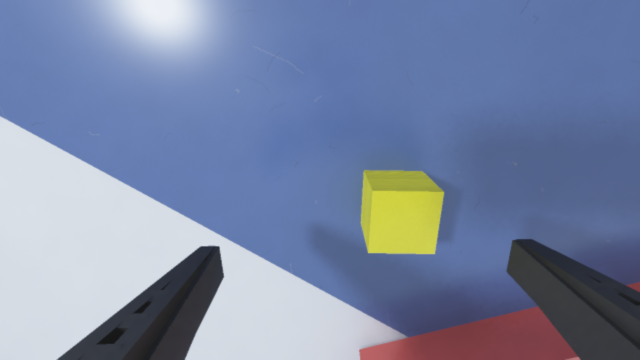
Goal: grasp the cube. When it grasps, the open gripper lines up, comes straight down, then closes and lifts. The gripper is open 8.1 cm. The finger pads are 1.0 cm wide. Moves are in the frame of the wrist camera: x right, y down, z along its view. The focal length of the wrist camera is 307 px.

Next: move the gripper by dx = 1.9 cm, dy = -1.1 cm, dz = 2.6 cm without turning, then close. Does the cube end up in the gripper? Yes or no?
Yes

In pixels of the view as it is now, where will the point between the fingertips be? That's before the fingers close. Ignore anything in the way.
[405, 209]
